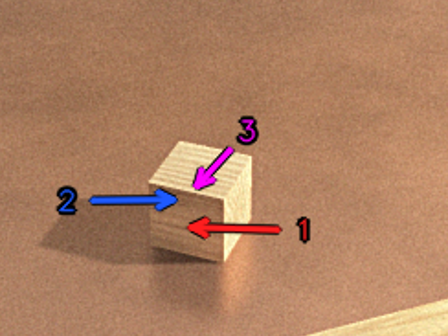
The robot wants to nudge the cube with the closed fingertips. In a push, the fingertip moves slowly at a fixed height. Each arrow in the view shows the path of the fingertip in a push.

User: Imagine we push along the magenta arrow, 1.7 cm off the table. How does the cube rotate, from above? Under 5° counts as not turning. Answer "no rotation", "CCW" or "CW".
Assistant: CCW
